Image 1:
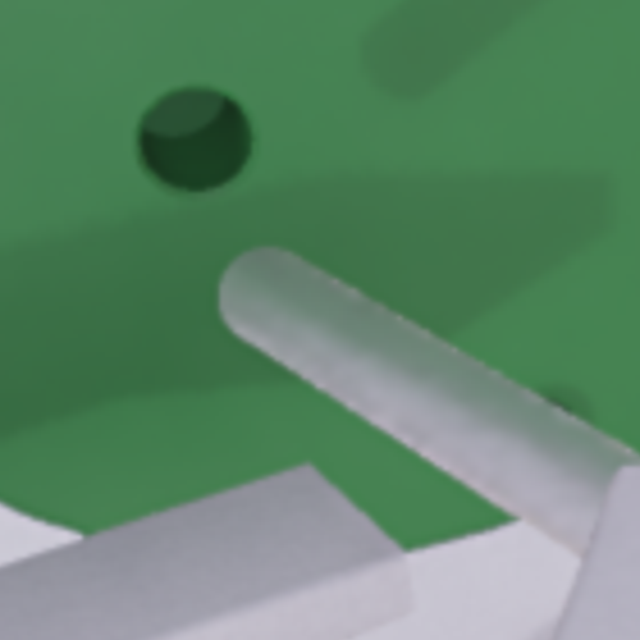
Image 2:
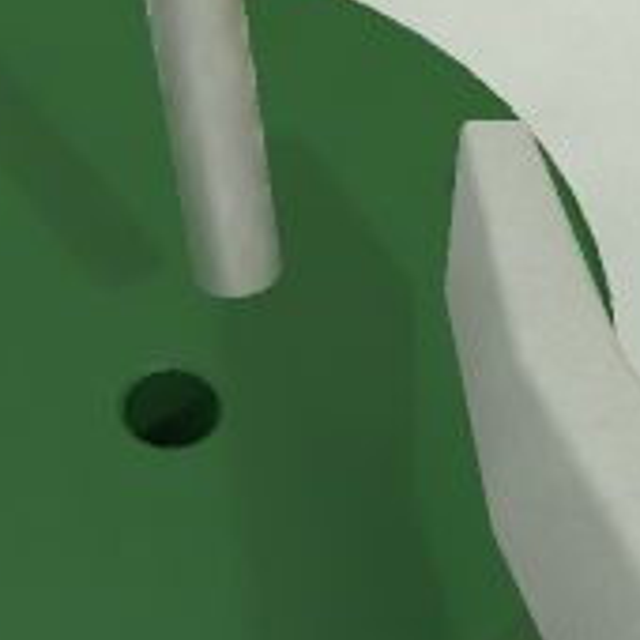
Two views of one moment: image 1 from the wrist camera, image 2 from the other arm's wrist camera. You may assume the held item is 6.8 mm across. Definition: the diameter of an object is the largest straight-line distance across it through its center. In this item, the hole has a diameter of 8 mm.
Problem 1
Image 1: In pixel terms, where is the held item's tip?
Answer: (265, 294)
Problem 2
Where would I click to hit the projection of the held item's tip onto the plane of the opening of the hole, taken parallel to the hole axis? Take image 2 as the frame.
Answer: (235, 391)
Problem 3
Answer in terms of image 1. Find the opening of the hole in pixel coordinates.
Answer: (198, 143)
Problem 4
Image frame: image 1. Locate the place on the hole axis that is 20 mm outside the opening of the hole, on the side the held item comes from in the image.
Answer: (246, 250)
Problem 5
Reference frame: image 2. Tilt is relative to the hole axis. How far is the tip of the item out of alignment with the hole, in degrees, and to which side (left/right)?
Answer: 8 degrees, right
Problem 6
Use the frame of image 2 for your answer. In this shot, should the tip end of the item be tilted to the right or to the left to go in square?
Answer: It should be tilted to the left.
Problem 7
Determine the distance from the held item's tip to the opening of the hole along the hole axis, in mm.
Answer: 15.9
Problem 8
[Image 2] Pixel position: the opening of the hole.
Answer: (171, 404)
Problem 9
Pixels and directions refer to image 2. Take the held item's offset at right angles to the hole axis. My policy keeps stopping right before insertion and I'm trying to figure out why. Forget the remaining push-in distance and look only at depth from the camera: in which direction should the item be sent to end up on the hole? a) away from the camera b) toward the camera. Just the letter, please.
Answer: b
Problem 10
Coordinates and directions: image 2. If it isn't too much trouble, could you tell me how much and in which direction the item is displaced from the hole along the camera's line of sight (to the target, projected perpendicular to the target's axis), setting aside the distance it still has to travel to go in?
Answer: 1.3 mm away from the camera
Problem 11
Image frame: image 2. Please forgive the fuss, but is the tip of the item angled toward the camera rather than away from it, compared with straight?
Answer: Yes
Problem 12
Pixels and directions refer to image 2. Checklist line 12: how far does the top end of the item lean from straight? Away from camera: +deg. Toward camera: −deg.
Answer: 13°
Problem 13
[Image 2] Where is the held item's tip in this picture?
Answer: (237, 269)
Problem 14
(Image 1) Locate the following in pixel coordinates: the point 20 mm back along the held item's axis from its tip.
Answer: (383, 366)
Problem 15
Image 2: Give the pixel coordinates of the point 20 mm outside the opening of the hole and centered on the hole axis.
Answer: (167, 248)
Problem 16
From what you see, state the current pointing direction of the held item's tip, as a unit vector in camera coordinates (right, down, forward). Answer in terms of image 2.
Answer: [0.15, 0.80, 0.58]
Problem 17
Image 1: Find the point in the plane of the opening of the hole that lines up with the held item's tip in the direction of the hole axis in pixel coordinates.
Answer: (226, 207)
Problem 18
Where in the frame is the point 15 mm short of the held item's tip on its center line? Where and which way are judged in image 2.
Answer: (211, 107)
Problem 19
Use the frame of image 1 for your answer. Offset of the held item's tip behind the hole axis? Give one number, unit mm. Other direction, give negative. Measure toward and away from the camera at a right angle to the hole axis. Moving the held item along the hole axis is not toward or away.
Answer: 5.5
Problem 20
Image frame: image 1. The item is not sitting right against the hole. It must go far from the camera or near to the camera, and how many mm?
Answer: Near to the camera, by 5.5 mm.
